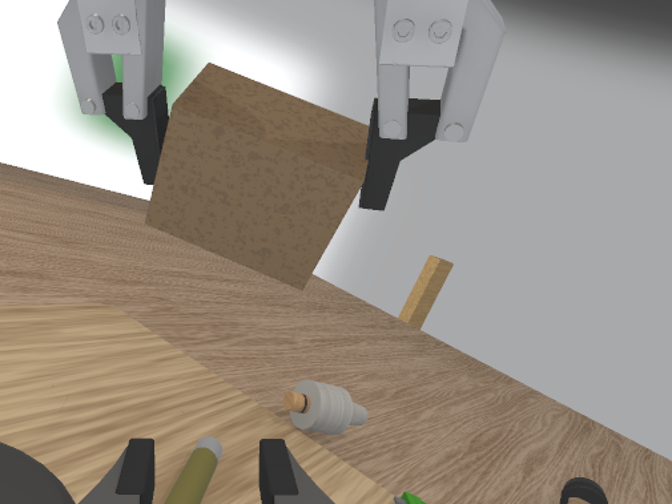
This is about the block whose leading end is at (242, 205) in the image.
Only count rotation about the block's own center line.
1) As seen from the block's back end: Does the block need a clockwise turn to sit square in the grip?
yes
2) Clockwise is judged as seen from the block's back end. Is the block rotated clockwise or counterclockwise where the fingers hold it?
counterclockwise
